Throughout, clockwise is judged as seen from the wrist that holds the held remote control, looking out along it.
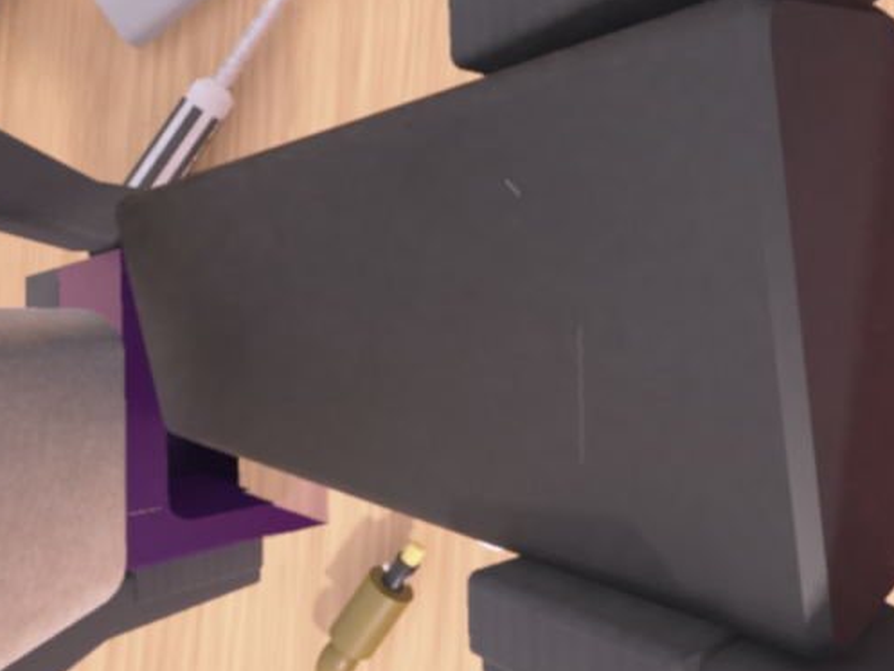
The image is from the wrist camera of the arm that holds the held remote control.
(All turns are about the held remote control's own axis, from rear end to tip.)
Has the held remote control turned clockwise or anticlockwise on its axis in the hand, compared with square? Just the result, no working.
anticlockwise
